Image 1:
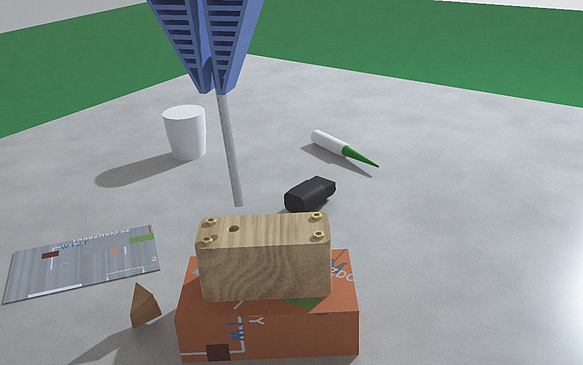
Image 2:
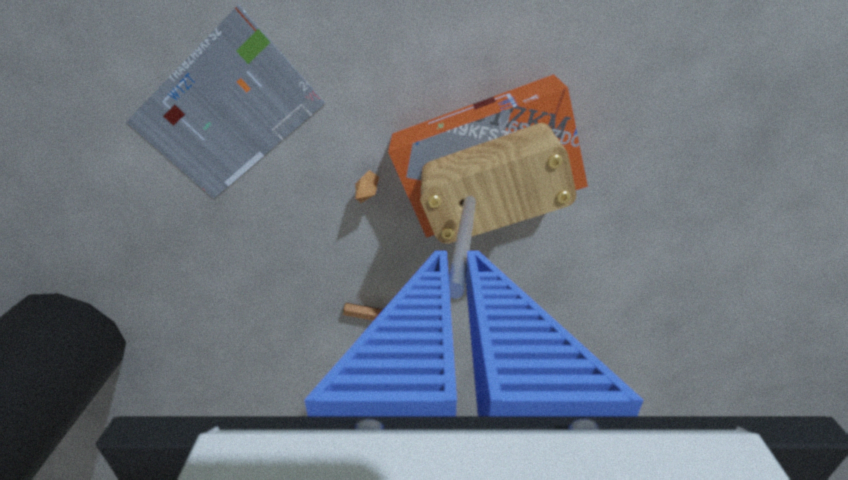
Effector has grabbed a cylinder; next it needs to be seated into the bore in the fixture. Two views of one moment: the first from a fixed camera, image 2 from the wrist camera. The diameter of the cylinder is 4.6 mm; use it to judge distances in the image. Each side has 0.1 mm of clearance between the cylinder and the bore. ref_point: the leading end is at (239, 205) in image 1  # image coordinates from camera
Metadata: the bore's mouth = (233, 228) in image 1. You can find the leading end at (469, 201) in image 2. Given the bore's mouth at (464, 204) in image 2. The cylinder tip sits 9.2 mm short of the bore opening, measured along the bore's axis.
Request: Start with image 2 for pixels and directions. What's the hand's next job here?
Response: Swing the cylinder's rear end 6° right and 9° away from the camera, pivoting on its leading end. Shift the cylinder 2.3 mm left and 5.9 mm away from the camera. Then push it straight in.

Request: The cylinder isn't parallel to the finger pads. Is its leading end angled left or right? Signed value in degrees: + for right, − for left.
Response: 8
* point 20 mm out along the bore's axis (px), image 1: (229, 190)
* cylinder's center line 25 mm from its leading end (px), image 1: (230, 153)
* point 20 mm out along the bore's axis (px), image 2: (467, 229)
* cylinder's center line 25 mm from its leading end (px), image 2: (465, 225)
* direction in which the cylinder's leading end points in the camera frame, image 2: [0.13, -0.40, 0.90]
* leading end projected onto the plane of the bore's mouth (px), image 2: (468, 191)
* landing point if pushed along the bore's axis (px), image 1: (241, 222)
